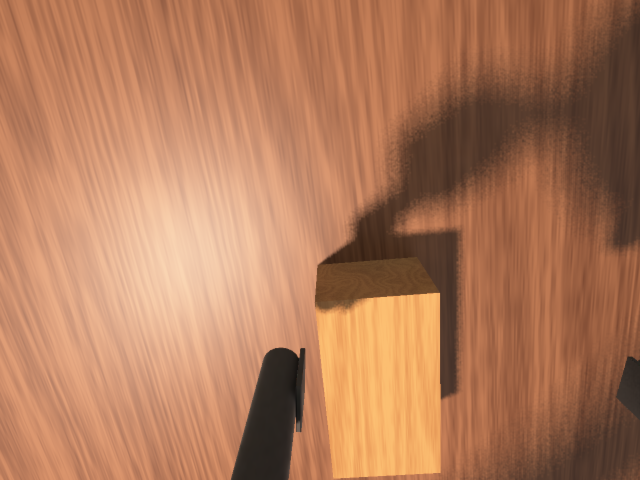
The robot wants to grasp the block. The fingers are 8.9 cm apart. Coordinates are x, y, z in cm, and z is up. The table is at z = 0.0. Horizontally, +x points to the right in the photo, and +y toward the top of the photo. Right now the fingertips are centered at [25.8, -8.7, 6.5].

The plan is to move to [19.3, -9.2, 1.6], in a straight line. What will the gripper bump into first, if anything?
The block
